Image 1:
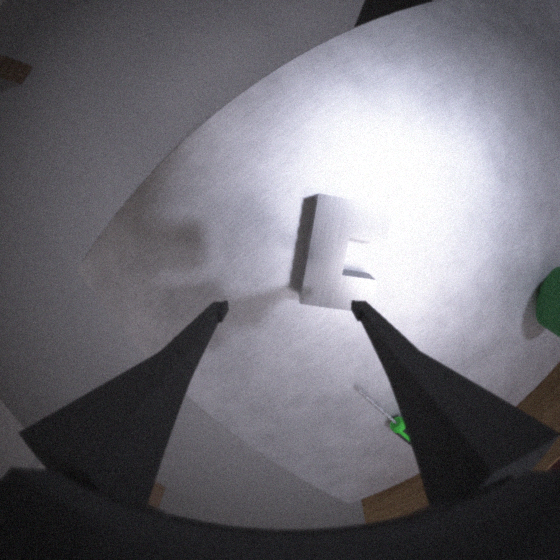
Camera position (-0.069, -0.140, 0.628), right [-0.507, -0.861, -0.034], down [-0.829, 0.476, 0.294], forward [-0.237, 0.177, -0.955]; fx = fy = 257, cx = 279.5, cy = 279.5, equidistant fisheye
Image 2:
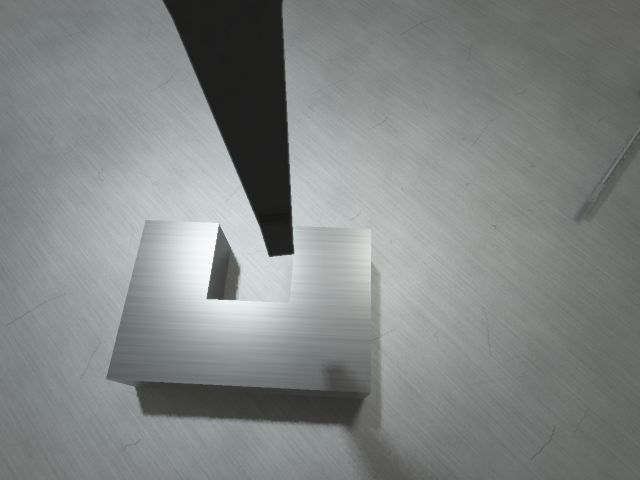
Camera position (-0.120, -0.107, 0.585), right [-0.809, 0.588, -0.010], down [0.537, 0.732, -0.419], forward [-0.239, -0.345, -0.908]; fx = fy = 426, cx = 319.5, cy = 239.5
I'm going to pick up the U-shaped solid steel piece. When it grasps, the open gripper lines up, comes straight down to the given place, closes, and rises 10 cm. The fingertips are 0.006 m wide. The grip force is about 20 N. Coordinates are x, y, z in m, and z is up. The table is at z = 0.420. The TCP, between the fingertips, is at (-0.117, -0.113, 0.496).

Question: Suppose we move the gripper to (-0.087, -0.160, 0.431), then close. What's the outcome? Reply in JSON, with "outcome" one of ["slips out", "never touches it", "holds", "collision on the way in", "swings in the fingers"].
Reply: {"outcome": "collision on the way in"}

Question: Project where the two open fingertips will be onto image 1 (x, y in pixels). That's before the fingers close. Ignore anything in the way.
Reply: (279, 210) and (367, 212)

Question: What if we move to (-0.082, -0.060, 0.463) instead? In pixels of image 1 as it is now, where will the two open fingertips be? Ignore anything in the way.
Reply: (157, 281) and (247, 280)

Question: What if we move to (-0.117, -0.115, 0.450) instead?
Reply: (245, 279) and (340, 278)

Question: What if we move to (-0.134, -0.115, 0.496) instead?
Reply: (249, 327) and (366, 325)

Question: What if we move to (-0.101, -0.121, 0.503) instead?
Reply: (222, 277) and (355, 277)
